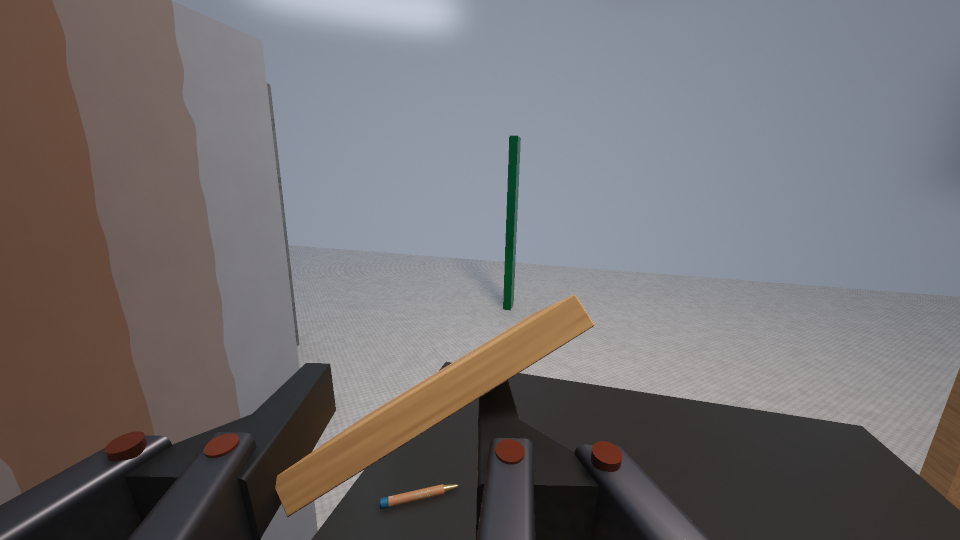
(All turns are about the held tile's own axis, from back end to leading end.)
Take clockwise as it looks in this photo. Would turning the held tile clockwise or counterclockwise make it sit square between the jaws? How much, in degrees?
Clockwise, 31.9 deg

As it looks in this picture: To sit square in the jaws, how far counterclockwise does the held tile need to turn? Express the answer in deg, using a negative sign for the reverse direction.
-31.9
